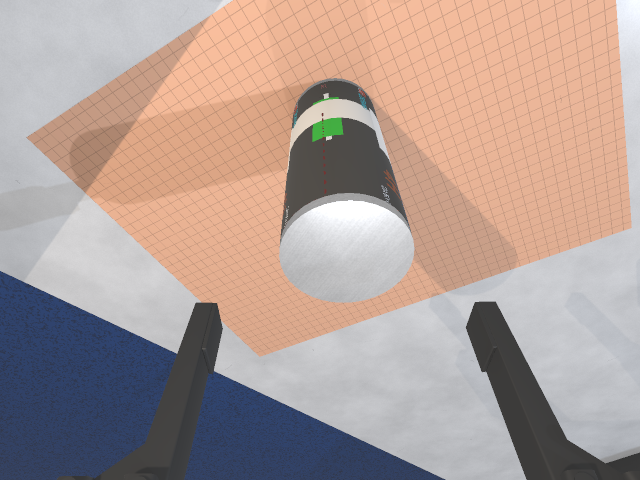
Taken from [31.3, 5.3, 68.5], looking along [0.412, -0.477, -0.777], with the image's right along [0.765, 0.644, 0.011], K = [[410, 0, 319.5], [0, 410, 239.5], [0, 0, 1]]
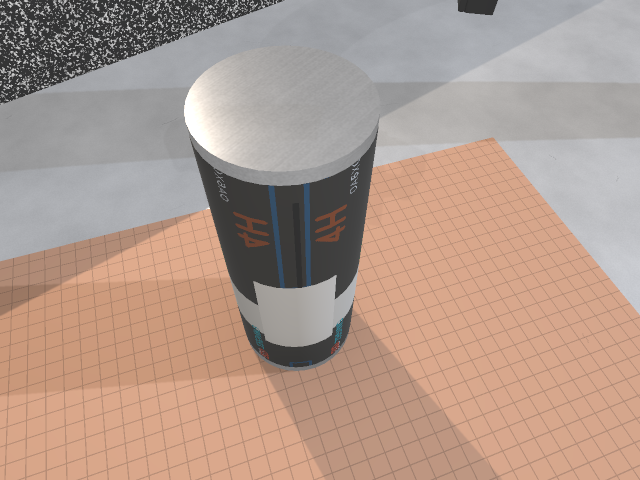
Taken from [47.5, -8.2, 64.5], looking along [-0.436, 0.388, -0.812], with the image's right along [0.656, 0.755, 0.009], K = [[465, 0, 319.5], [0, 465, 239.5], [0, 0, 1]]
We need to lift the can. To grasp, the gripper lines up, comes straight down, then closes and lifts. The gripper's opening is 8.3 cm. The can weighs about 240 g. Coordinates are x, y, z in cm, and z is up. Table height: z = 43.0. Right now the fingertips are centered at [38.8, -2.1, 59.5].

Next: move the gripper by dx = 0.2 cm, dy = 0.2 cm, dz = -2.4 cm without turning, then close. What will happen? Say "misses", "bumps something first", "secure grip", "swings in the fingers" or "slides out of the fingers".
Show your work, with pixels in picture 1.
Open fingertips: [238, 266] and [458, 266]
Their height above the table: 14.1 cm
Way in: clear.
Between the pads: nothing. They close 0.7 cm short of it.
Answer: misses
